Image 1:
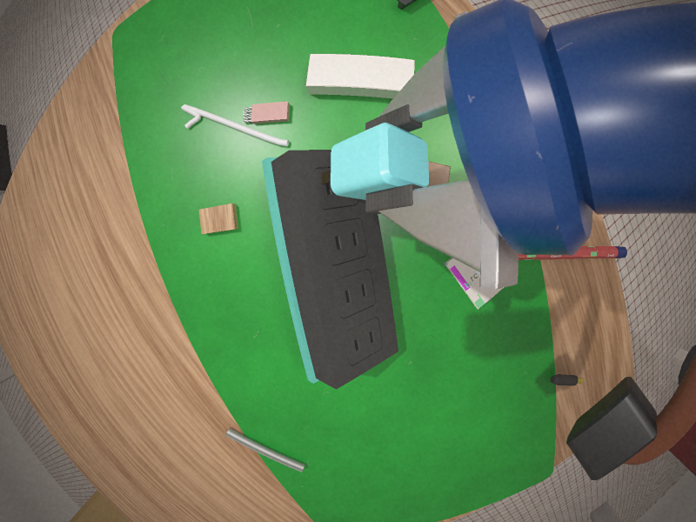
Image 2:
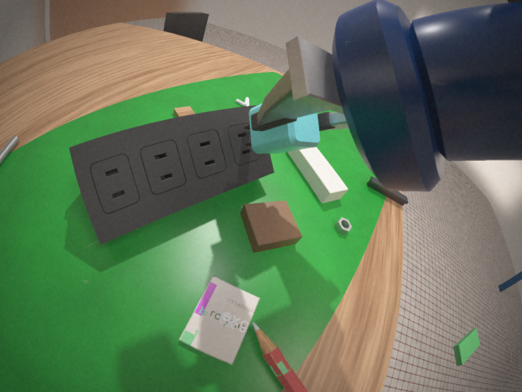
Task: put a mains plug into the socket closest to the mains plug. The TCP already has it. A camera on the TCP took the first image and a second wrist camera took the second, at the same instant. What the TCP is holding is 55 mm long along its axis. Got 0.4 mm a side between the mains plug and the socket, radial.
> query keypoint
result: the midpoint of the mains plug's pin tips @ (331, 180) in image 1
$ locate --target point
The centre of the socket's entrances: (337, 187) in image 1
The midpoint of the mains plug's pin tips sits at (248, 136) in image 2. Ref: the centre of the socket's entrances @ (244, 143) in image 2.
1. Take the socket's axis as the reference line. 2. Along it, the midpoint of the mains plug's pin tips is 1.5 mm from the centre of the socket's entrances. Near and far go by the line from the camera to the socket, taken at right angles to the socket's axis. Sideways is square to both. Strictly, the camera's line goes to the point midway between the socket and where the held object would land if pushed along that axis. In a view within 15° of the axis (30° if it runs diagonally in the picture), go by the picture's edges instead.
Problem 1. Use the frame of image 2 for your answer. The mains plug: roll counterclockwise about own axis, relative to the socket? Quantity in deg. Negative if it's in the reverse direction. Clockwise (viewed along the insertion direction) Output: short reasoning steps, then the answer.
Across its tip, its midline runs from (247, 127) to (248, 146)
Matched to the socket, that would run from (245, 127) to (250, 146)
So it's rolled about 13° clockwise
So: -13
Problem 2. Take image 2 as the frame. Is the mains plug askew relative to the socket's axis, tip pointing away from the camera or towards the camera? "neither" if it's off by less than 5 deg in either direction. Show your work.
If it were straight, the mains plug would be seen about 38° from end-on
It's seen about 37° from end-on
Its back end leans 38 - 37 = 1° towards the camera, so its tip points away from the camera
So: neither
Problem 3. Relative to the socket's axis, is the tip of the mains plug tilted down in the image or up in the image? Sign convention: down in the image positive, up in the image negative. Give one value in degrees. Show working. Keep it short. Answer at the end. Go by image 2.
Tip at (248, 136)
50 mm back along its center line: (299, 121)
If it were straight, that would be at (300, 123)
The difference has a component of 2.7 px up in the image
At about 1.76 px/mm, that's 2.7 / 1.76 = 1.5 mm
Its back end leans asin(1.5 / 50) = 2° that way, so its tip points down in the image
So: 2
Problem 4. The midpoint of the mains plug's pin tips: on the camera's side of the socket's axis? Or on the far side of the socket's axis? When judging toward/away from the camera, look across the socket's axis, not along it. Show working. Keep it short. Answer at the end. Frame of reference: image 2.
Image 2: tip at (248, 136), socket at (244, 143)
Image 1: tip at (331, 180), socket at (337, 187)
Let g be the gap along the axis, d the offset away from image 2's camera, and s the offset downward in image 2
s ≈ -4.2 mm
In image 2 it looks 3.8 mm out along the axis: 0.6 g + 0.8 d + 0.02 s = 3.8
In image 1 it looks -4.3 mm across the axis (down is positive): -0.99 d + 0.16 s = -4.3
Solving: g = 1.6 mm, d = 3.7 mm
So: far side
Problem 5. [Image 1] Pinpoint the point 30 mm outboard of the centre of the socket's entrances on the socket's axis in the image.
(375, 175)
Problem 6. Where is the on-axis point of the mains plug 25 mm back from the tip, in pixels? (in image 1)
(361, 171)
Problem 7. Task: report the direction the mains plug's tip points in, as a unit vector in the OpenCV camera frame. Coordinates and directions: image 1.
[-0.62, -0.02, 0.79]
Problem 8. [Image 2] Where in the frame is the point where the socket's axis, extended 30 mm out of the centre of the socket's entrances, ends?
(272, 137)
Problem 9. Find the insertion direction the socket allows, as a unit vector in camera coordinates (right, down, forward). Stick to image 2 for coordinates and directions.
[-0.64, -0.05, 0.77]
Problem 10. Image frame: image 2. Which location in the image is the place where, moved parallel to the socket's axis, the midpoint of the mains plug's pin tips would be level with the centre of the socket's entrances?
(246, 137)
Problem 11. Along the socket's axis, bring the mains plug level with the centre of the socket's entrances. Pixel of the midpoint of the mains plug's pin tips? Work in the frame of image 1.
(330, 181)
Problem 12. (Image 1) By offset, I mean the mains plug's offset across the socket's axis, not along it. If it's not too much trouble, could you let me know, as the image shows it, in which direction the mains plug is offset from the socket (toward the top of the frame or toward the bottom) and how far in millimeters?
Toward the top of the frame, 4.4 mm
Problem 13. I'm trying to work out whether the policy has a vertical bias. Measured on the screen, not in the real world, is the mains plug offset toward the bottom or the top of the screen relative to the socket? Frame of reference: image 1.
Top
